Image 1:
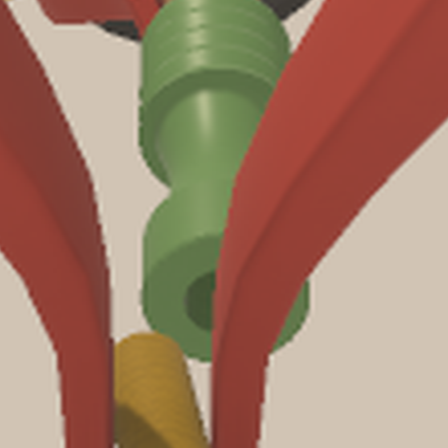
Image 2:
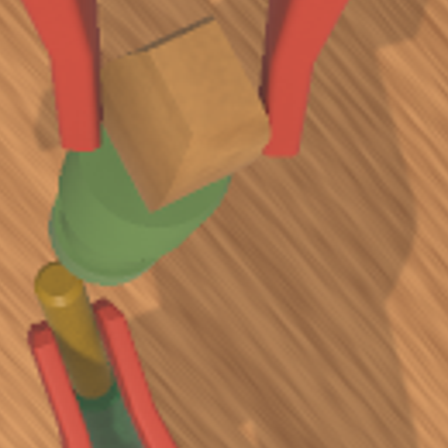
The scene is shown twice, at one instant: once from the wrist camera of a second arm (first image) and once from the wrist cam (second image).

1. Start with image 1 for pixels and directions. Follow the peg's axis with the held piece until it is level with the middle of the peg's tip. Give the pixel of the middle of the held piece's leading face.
[243, 353]

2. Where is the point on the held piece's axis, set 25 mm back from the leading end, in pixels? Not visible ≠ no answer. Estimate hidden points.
[220, 162]

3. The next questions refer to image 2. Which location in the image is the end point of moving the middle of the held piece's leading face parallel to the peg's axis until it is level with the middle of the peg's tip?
[115, 263]

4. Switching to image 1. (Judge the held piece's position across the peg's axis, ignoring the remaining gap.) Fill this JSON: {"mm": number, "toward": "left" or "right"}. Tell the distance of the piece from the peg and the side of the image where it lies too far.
{"mm": 8.8, "toward": "right"}

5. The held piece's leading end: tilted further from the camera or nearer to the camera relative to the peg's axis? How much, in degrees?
15.4 deg further

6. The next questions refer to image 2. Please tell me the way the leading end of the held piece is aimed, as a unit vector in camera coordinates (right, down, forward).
[-0.06, -0.02, 1.00]

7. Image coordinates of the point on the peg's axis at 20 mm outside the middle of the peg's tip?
[38, 228]

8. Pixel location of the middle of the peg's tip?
[57, 280]

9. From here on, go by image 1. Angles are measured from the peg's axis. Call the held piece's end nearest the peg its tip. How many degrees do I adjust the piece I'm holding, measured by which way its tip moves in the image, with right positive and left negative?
9.5°

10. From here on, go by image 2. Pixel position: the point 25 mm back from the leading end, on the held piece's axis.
[127, 196]

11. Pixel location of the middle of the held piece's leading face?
[106, 228]

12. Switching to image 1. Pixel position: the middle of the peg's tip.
[144, 365]

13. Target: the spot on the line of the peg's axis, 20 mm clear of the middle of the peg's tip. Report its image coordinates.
[128, 289]

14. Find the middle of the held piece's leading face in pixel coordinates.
[225, 302]

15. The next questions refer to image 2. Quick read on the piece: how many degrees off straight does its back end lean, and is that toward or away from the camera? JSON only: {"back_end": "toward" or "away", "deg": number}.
{"back_end": "toward", "deg": 16.6}
